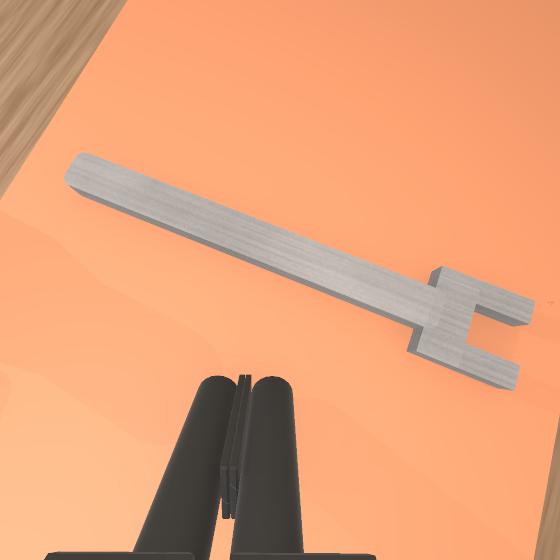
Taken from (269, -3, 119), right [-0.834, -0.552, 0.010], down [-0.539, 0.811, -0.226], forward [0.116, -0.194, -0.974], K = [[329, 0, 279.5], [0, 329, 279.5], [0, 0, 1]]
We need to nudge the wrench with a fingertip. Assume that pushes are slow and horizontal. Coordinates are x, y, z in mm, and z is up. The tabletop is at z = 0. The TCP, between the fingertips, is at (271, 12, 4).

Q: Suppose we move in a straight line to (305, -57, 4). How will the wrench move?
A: It slides, and turns clockwise by about 15° (seen from above).

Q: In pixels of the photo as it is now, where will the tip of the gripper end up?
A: (274, 183)

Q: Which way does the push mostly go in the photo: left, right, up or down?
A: up

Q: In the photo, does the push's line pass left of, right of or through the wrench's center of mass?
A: Left of it

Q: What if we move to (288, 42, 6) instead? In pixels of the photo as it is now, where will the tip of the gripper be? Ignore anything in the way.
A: (146, 445)

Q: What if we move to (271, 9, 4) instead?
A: (250, 385)
